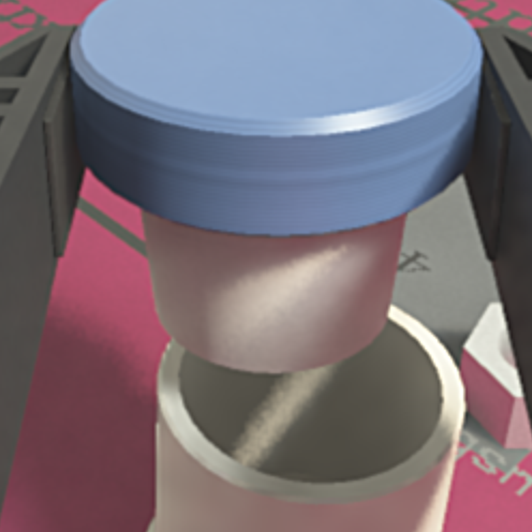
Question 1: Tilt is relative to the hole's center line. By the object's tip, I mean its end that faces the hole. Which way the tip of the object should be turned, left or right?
It should be turned to the left.
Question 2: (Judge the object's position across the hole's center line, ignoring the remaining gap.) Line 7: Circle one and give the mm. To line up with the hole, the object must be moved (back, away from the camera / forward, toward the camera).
Forward, toward the camera, 4.1 mm
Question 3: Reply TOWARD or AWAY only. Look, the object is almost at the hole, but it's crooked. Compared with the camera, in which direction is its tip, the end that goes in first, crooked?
TOWARD
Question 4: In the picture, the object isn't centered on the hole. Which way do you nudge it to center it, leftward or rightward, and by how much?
Rightward, 4.9 mm
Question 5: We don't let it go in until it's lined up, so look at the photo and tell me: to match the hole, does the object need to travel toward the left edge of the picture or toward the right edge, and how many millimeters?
Toward the right edge, 4.9 mm
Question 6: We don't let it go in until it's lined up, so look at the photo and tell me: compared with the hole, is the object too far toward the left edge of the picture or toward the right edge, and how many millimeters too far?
Toward the left edge, 4.9 mm
